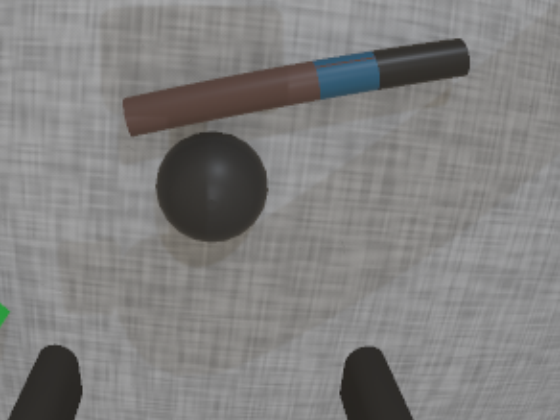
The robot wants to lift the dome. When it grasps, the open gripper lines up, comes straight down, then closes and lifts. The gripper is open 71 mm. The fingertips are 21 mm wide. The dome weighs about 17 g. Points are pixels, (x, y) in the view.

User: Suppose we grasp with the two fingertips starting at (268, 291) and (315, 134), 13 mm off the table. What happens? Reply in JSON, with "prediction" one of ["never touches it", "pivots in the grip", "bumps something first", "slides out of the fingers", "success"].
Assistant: {"prediction": "never touches it"}
